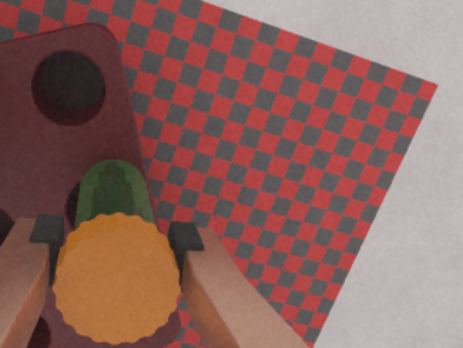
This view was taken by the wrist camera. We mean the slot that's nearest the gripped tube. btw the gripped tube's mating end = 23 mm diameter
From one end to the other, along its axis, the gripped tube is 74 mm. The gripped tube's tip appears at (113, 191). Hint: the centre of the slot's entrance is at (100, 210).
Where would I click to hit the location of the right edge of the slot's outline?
(134, 210)
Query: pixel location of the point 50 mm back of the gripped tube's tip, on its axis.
(115, 248)
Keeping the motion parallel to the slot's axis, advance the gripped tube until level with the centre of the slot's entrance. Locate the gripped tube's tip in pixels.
(113, 189)
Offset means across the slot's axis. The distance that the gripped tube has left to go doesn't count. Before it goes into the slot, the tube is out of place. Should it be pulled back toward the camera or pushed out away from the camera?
Pushed out
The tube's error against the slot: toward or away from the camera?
Toward
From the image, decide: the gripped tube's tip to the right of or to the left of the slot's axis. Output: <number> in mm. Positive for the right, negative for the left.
4.6
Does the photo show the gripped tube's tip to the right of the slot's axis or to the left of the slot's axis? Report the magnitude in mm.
right, 4.6 mm
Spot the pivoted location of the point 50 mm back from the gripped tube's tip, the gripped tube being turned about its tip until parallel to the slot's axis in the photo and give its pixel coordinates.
(115, 248)
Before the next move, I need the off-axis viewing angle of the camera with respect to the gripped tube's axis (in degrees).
17.5°
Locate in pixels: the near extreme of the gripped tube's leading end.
(113, 161)
